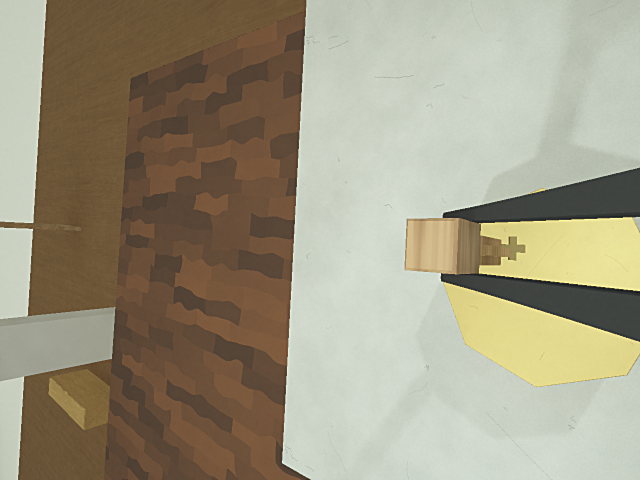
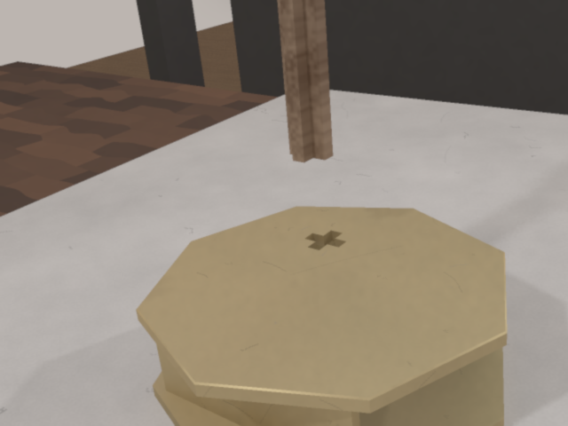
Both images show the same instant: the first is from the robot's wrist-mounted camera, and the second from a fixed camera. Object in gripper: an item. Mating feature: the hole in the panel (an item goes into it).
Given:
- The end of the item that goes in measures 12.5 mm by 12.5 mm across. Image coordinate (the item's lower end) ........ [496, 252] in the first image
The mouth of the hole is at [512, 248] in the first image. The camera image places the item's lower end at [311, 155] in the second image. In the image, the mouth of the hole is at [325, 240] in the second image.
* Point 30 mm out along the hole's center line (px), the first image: [497, 247]
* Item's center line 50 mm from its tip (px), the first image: [462, 248]
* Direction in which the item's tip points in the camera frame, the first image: [0.62, 0.05, 0.78]
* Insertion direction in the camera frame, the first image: [0.63, 0.03, 0.78]
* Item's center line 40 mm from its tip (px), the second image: [301, 13]
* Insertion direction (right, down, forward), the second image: [0.10, 0.90, 0.41]
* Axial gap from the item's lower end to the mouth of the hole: 29 mm
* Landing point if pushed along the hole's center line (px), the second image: [319, 242]
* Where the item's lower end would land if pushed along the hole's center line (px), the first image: [510, 252]

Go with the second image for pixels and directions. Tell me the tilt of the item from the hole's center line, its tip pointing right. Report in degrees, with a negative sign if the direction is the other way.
-1

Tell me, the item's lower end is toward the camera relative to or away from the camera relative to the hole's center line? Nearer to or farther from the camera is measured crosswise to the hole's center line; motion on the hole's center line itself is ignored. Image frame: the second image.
Toward

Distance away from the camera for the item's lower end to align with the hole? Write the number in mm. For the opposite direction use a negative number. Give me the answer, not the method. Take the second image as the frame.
1

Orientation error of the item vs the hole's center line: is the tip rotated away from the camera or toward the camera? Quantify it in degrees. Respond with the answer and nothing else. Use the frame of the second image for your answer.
Toward, 1°

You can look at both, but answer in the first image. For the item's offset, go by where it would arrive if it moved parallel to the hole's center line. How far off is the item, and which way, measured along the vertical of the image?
2 mm toward the bottom

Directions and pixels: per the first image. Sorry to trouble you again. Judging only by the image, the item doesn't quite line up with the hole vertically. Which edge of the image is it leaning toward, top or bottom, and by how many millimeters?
Bottom, 2 mm

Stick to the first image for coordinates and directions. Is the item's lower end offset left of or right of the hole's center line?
Left

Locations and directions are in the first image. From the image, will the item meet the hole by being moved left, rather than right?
No
